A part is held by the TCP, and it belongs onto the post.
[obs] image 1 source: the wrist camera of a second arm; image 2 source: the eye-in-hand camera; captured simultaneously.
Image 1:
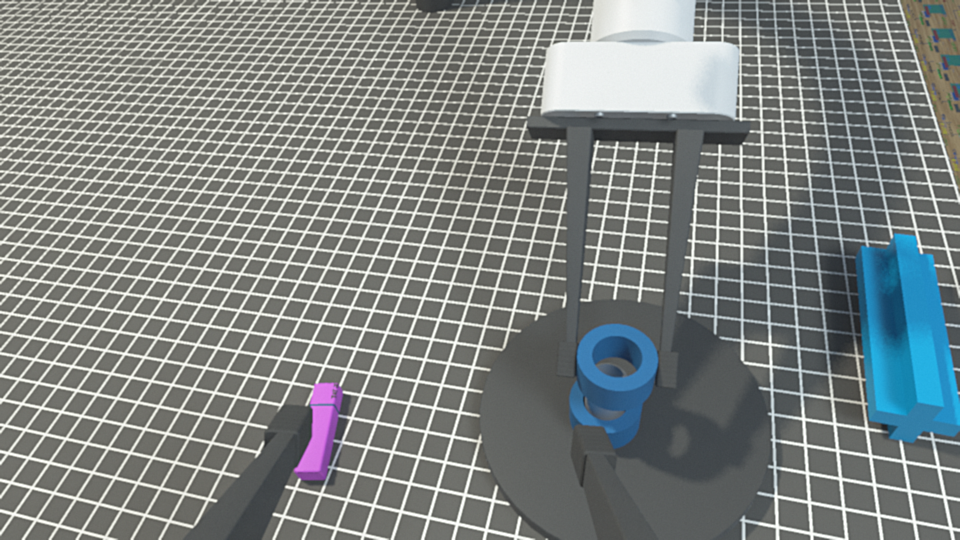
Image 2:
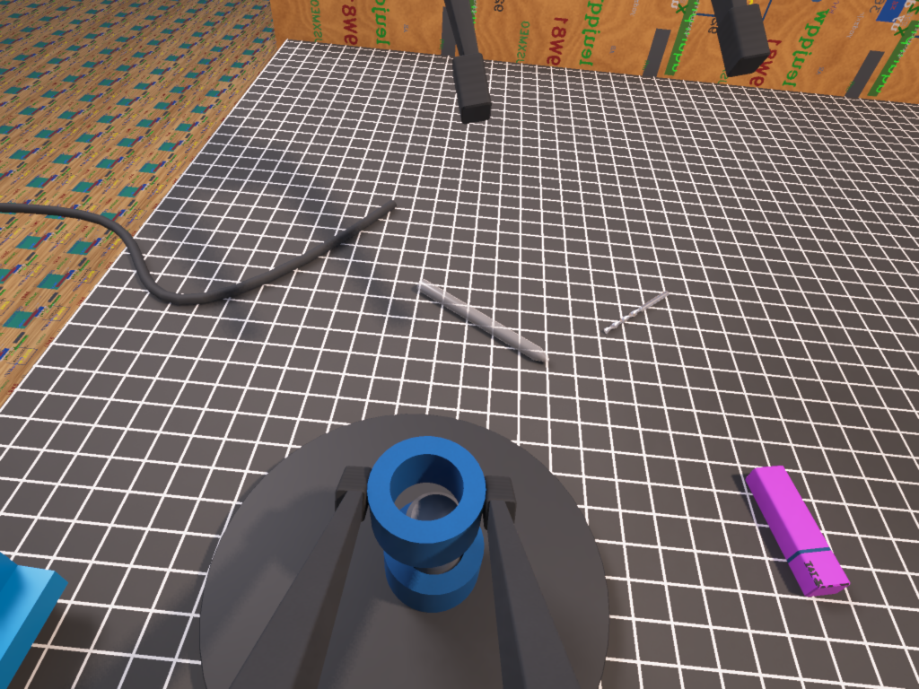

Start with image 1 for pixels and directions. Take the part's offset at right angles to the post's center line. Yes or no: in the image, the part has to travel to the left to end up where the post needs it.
Yes

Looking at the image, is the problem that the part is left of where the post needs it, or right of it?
It's right of it.
